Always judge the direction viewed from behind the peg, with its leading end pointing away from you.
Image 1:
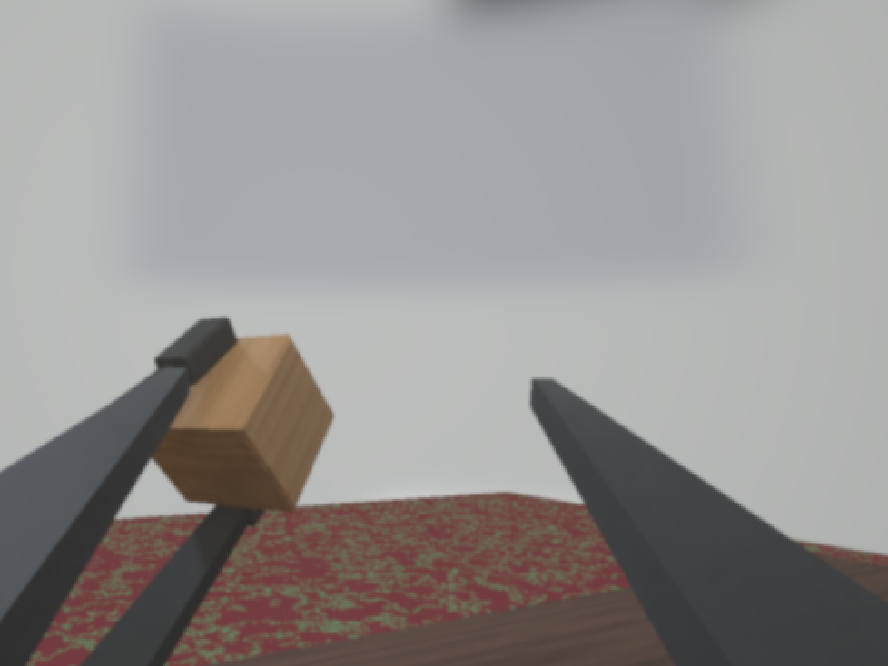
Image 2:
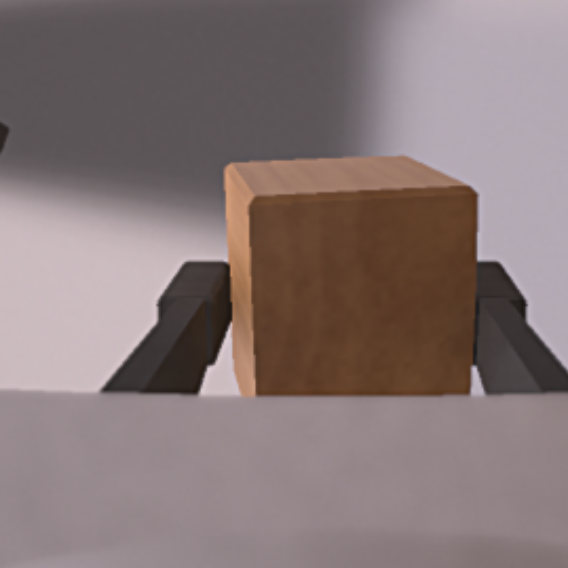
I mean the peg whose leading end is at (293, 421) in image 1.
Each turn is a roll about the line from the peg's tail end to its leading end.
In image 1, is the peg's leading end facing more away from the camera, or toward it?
toward
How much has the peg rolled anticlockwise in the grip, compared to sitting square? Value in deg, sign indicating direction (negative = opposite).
-13.2
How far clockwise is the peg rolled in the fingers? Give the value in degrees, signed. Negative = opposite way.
+13.2
